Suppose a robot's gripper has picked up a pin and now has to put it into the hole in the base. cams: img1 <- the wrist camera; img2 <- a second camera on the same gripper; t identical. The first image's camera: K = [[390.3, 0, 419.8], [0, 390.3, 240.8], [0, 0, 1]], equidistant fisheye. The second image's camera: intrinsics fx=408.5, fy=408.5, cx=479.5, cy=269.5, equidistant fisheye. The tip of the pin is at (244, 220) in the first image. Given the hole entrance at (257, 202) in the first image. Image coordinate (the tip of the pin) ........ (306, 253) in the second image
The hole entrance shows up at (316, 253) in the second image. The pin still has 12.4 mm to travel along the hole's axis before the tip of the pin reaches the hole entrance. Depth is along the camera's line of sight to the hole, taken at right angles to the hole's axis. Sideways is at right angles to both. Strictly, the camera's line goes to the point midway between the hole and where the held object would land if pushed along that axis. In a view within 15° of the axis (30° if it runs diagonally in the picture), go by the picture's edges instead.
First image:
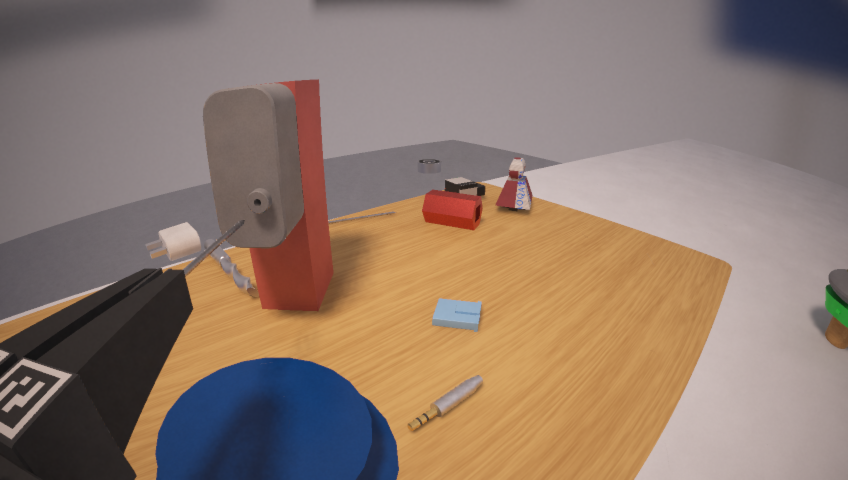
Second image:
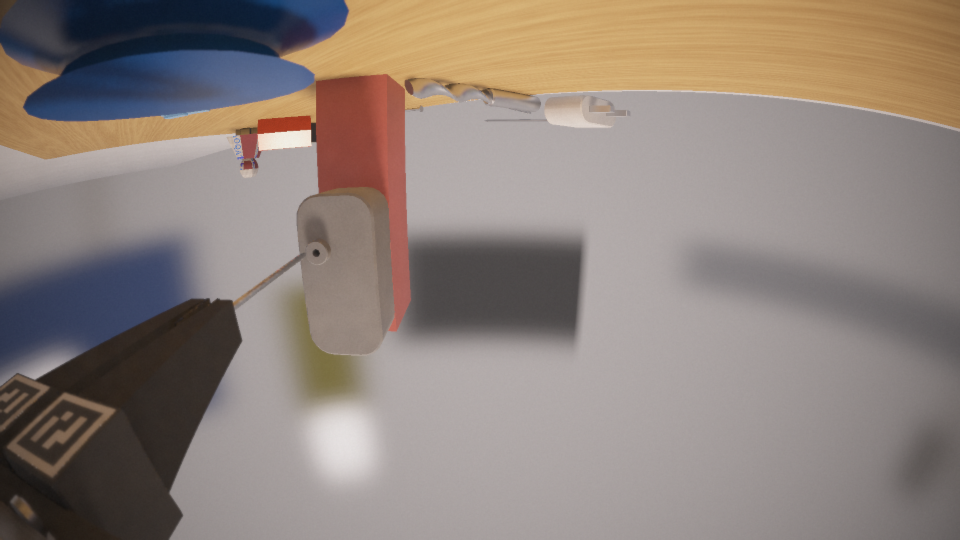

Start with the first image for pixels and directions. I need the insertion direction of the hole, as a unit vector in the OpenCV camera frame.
[0.00, -0.41, 0.91]

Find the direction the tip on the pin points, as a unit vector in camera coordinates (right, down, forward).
[-0.03, -0.36, 0.93]

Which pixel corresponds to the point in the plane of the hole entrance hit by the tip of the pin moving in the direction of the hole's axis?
(255, 209)

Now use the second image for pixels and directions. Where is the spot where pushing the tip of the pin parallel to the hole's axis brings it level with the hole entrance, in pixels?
(318, 245)

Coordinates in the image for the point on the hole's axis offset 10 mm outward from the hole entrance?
(306, 259)

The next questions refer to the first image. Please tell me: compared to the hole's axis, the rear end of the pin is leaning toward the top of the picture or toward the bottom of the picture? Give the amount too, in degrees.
up, 3 deg

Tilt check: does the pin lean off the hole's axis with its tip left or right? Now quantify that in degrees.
left, 2 deg

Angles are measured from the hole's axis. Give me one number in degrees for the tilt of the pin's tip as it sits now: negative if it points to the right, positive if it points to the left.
+2°

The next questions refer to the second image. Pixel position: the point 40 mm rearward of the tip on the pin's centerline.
(252, 292)

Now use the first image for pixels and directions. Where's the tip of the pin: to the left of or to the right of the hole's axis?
left

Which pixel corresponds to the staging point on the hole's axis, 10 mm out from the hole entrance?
(248, 210)

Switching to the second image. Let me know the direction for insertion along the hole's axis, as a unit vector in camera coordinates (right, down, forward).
[0.00, -0.28, 0.96]

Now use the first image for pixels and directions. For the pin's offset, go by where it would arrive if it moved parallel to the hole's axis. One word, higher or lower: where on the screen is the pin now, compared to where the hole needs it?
lower

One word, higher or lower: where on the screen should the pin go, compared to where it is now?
higher

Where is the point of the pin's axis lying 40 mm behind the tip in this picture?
(198, 260)
